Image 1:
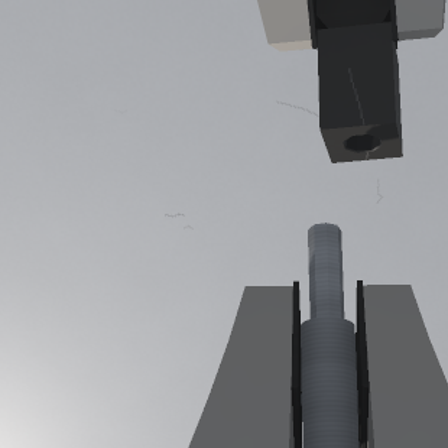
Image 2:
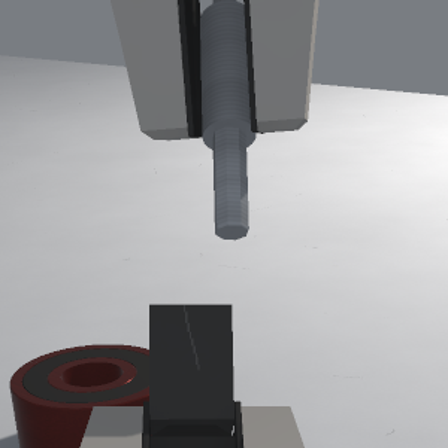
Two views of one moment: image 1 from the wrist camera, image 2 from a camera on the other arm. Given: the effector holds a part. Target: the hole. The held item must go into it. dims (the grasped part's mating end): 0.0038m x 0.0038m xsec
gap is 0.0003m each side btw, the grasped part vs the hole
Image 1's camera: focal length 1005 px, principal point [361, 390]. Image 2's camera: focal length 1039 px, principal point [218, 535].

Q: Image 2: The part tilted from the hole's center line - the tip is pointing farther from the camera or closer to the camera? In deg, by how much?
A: farther, 1 degree
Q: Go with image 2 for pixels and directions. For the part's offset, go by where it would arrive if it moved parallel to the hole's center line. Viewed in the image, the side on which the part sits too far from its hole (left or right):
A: Right
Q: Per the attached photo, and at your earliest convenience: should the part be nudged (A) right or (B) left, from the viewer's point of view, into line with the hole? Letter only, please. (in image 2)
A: B
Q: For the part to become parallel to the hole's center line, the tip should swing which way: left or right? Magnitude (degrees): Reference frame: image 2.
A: 0 degrees
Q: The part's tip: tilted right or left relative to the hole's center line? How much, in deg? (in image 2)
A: 0 degrees
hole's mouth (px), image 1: [362, 143]
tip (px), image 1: [324, 229]
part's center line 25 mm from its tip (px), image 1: [330, 432]
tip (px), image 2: [231, 232]
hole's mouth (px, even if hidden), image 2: [190, 320]
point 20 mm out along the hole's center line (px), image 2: [188, 163]
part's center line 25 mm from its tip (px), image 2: [226, 40]
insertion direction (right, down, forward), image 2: [0.02, 0.98, -0.20]
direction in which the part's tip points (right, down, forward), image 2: [0.02, 0.98, -0.18]
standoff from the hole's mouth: 10.9 mm
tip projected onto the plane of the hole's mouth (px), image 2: [233, 319]
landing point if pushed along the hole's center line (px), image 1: [322, 146]
